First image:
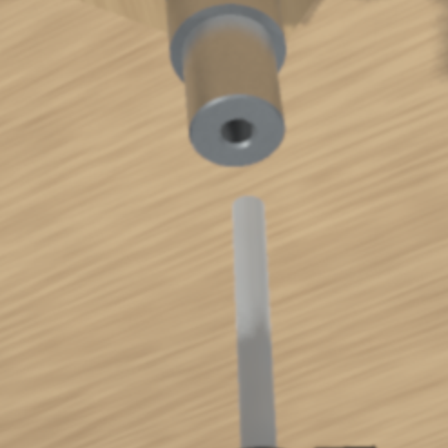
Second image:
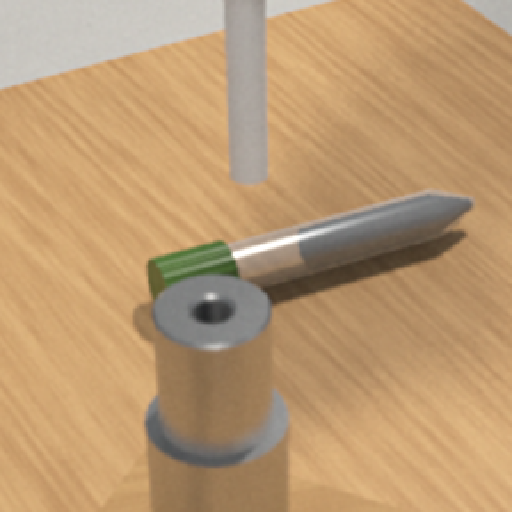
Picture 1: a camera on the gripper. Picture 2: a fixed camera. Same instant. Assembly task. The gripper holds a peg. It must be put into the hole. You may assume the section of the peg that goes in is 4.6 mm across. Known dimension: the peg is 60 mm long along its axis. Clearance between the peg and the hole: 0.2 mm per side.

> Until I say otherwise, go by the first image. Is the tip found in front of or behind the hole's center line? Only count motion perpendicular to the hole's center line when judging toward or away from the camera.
In front

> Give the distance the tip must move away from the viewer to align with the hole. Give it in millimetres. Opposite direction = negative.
+5

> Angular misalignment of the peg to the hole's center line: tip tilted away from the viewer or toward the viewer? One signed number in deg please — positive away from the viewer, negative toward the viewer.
0

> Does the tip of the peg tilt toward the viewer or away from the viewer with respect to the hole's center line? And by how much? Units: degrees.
0 degrees

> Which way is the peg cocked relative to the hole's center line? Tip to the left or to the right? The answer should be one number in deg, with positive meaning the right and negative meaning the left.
+3

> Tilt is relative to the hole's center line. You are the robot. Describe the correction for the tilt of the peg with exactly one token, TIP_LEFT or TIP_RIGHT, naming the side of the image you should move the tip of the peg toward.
TIP_LEFT
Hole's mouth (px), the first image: [237, 133]
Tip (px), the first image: [248, 207]
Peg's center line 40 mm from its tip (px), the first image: [258, 444]
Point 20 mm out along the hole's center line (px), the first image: [248, 231]
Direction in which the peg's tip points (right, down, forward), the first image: [-0.06, -0.84, 0.54]
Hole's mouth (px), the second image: [212, 308]
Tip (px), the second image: [249, 174]
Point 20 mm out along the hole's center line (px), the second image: [206, 175]
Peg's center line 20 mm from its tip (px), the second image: [245, 18]
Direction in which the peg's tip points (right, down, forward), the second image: [-0.07, 0.79, 0.60]
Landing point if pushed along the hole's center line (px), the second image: [252, 307]
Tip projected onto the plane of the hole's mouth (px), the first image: [237, 108]

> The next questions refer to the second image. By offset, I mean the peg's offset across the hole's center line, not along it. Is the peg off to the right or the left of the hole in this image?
The right
